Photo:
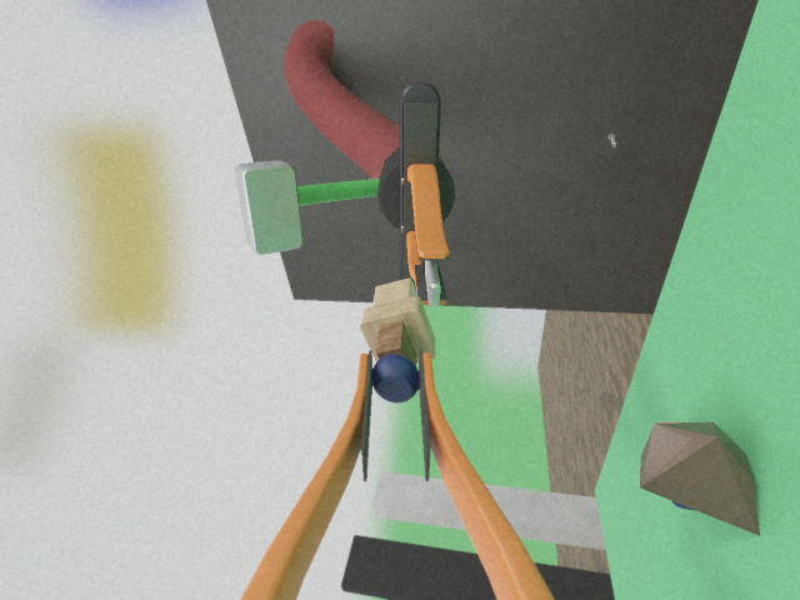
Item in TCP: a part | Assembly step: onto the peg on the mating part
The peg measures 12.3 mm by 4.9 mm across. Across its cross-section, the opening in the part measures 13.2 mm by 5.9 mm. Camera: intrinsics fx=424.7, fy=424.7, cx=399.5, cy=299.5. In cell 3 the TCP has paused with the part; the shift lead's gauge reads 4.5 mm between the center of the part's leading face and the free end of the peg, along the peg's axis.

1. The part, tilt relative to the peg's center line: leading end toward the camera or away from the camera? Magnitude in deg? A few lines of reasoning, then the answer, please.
Leading end at (401, 304)
30 mm back along its center line: (397, 351)
If it were straight, that would be at (402, 352)
The difference has a component of 1.0 px toward the camera
At about 2.08 px/mm, that's 1.0 / 2.08 = 0.5 mm
Its tail end leans asin(0.5 / 30) = 1° that way, so its leading end points away from the camera
Answer: 1 degree away
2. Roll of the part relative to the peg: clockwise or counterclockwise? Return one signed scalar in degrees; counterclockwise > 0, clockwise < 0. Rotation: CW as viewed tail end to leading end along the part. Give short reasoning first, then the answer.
Across its leading end, its midline runs from (384, 308) to (419, 299)
Matched to the peg, that would run from (383, 303) to (420, 304)
So it's rolled about 18° counterclockwise
Answer: 18
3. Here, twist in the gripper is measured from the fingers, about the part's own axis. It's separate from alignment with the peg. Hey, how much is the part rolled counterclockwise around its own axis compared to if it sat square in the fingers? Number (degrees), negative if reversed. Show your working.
Across its leading end, its midline runs from (384, 308) to (419, 299)
Square in the fingers, that would run from (383, 303) to (420, 304)
So it's rolled about 18° counterclockwise
Answer: 18
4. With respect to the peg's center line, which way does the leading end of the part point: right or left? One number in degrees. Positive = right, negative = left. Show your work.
Leading end at (401, 304)
30 mm back along its center line: (397, 351)
If it were straight, that would be at (402, 352)
The difference has a component of 5.0 px left
At about 2.76 px/mm, that's 5.0 / 2.76 = 1.8 mm
Its tail end leans asin(1.8 / 30) = 3° that way, so its leading end points right
Answer: 3
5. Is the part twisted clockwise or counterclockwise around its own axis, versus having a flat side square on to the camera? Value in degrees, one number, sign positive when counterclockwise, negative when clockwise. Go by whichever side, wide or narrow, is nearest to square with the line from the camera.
22
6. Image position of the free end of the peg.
(434, 297)
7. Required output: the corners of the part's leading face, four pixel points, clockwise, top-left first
(375, 286), (411, 277), (427, 320), (393, 328)
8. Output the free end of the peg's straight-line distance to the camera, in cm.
18.2 cm
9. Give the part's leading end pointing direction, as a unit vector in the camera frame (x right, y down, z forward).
[0.05, -0.56, 0.82]
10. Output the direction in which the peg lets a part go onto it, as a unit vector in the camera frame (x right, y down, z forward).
[-0.01, -0.57, 0.82]
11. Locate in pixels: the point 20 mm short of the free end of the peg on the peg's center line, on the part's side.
(438, 326)
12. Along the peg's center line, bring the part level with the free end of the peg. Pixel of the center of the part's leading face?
(401, 298)
